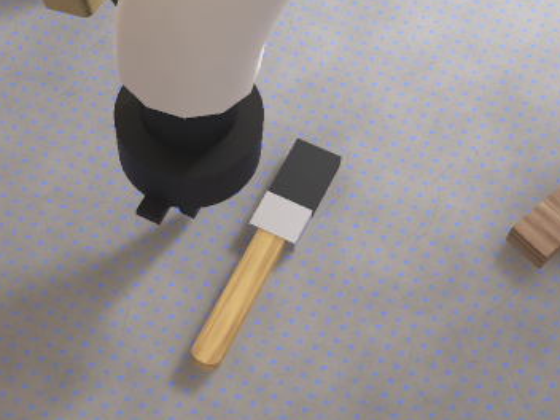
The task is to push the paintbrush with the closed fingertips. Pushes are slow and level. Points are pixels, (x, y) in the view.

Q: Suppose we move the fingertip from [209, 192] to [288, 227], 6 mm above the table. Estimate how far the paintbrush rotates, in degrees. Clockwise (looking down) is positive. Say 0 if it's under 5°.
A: 17

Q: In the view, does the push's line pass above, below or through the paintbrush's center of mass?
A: Above it

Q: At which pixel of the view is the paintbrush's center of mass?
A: [269, 241]

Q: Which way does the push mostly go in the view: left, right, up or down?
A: right
